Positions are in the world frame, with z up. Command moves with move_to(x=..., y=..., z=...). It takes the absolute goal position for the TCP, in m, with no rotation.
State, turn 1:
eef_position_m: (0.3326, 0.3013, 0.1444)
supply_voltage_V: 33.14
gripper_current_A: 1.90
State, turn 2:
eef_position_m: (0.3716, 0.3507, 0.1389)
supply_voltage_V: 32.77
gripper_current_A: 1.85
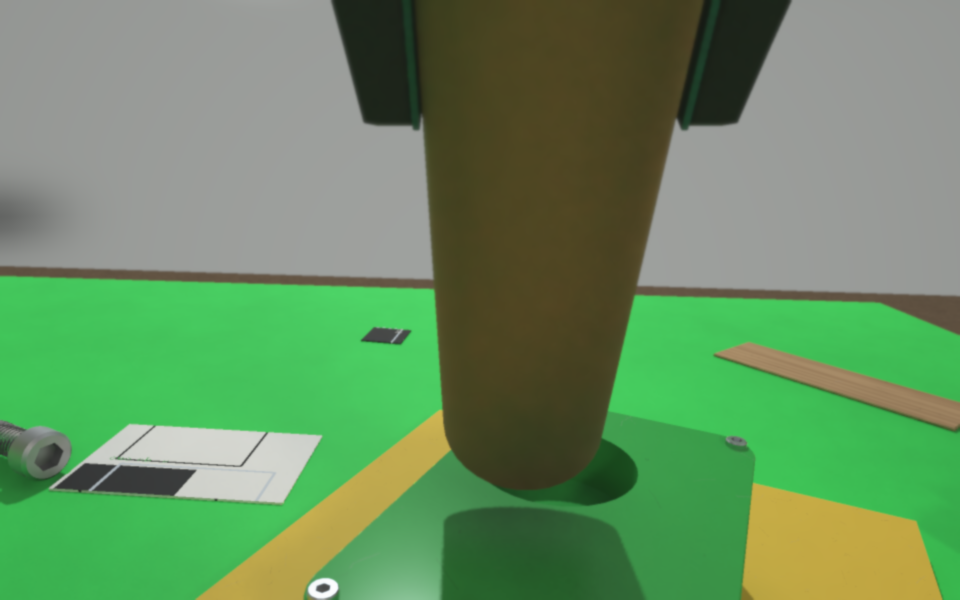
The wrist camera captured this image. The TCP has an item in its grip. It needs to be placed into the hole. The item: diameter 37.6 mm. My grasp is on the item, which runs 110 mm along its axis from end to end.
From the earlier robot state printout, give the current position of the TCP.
(0.3716, 0.3507, 0.1389)
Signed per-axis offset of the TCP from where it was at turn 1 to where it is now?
(0.0390, 0.0494, -0.0055)
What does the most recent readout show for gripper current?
1.85 A
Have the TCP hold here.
move_to(x=0.3716, y=0.3507, z=0.1389)
